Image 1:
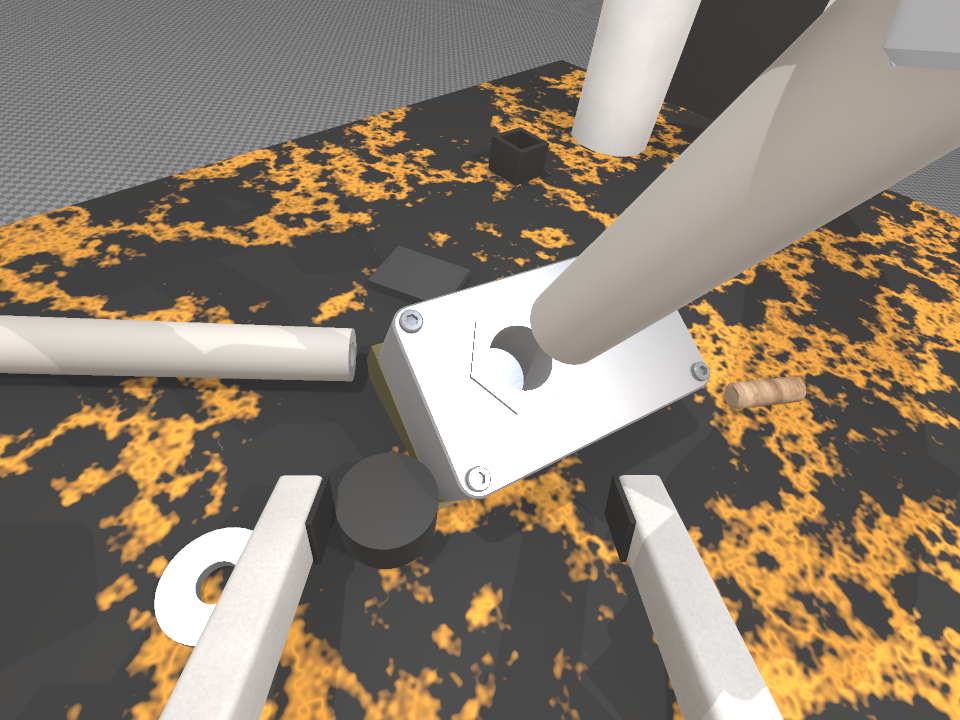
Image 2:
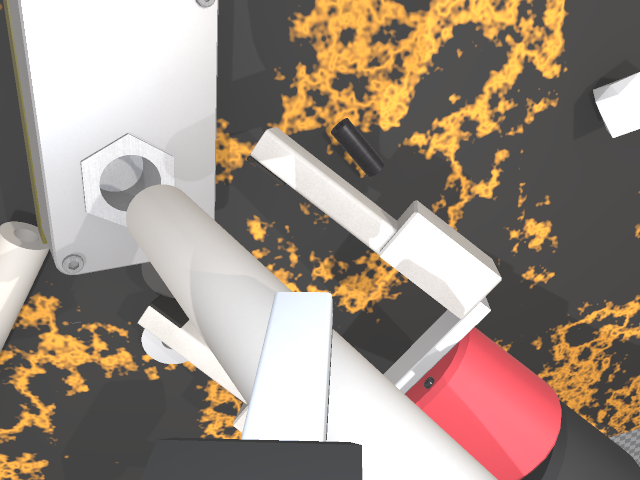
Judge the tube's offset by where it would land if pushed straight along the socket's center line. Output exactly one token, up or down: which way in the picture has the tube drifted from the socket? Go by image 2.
down

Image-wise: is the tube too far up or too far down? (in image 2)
Too far down

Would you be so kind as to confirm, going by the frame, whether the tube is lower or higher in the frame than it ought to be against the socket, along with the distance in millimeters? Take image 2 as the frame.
Lower, 1.0 mm

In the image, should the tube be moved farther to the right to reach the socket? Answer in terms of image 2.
No

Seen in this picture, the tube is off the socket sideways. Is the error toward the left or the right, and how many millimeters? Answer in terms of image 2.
Toward the right, 0.7 mm

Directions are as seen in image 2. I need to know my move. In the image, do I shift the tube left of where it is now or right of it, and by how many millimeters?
Left of it, 0.7 mm
